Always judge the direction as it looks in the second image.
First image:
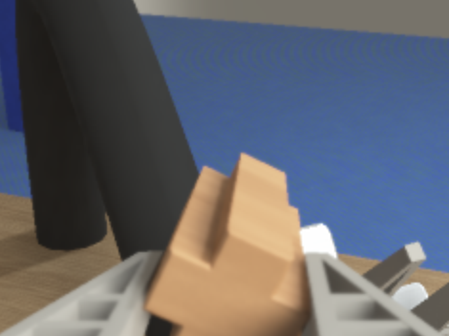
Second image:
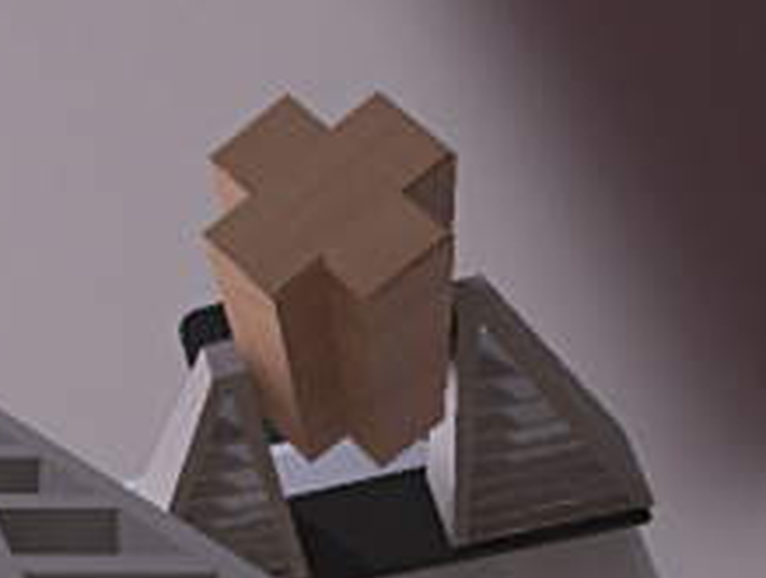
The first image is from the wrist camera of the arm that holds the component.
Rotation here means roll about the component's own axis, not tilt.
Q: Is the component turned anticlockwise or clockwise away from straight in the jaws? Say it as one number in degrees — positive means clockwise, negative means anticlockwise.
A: -26

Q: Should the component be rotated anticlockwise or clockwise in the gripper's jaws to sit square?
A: Clockwise
